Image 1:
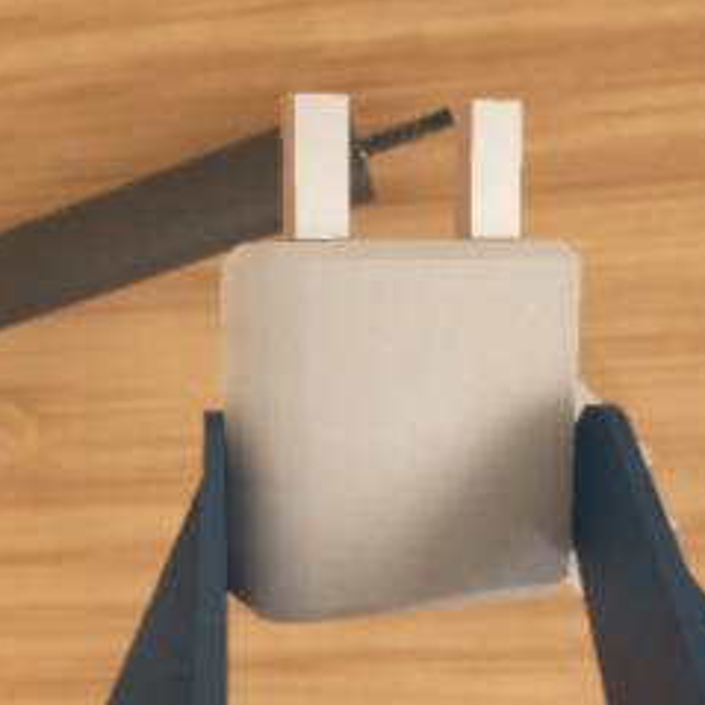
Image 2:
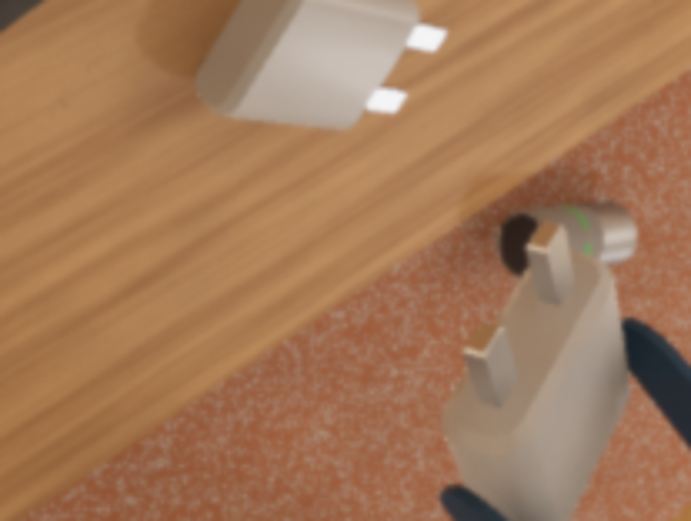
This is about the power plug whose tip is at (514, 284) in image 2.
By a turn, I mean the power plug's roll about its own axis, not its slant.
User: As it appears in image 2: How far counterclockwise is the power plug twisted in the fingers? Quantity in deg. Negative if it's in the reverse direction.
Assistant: +18
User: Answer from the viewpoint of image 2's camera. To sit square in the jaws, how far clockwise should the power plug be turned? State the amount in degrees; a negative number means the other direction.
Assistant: +18
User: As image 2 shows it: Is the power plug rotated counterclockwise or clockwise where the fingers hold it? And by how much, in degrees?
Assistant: counterclockwise, 18 degrees
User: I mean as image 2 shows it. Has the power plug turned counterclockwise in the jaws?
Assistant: yes
